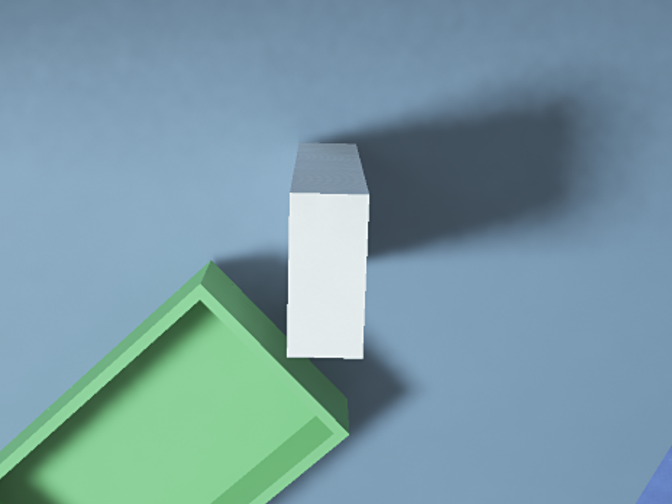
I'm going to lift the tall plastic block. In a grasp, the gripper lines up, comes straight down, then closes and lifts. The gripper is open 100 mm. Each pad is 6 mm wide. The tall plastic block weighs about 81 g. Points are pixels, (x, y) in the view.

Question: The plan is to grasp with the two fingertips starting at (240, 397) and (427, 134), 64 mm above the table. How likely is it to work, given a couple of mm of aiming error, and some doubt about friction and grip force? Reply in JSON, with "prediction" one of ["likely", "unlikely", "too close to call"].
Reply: {"prediction": "too close to call"}
